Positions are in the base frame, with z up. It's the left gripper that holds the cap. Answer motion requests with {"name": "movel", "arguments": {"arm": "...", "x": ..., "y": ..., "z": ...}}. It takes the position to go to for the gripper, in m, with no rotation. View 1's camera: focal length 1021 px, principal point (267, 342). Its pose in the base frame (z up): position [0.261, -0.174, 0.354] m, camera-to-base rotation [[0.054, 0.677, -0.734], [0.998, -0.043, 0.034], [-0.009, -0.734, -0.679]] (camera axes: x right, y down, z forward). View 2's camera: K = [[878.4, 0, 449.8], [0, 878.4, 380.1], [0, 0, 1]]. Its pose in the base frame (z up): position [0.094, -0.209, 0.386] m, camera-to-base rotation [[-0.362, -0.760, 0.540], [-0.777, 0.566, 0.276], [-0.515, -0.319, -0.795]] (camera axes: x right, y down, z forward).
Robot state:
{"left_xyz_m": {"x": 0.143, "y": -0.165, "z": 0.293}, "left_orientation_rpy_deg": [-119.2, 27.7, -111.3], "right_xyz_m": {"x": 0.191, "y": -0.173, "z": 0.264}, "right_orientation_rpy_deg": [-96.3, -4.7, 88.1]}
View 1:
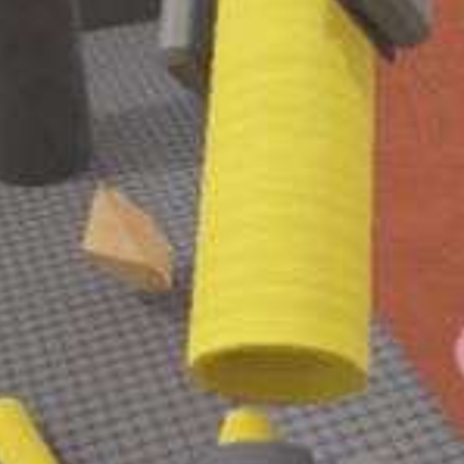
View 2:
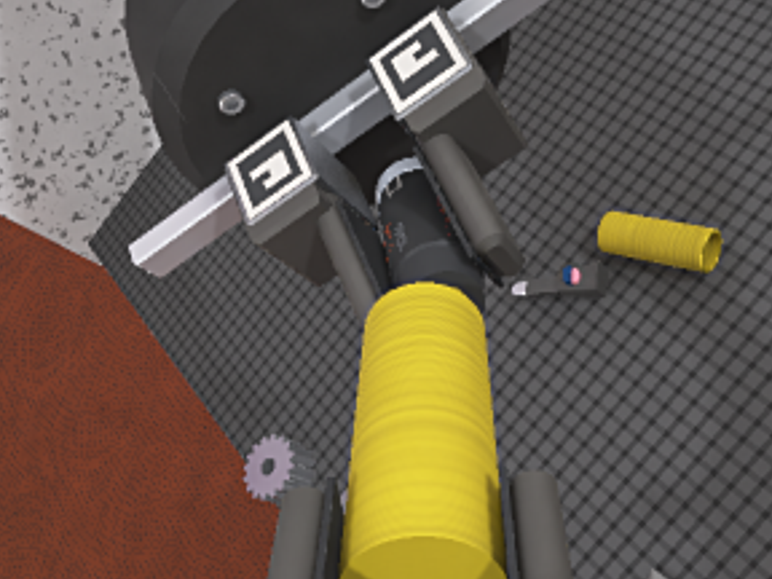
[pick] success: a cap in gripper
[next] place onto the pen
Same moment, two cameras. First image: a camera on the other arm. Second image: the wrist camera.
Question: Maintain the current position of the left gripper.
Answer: {"name": "movel", "arguments": {"arm": "left", "x": 0.143, "y": -0.165, "z": 0.293}}
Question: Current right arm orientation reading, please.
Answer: [-96.3, -4.7, 88.1]
